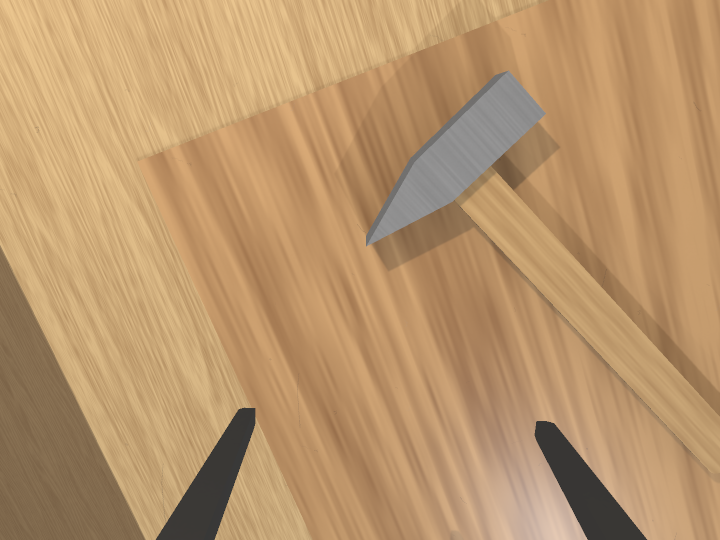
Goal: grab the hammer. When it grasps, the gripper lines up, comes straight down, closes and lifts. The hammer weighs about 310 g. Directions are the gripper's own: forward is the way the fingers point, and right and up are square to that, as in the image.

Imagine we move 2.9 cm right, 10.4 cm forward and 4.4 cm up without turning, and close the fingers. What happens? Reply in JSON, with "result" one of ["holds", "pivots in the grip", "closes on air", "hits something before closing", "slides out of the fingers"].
{"result": "closes on air"}
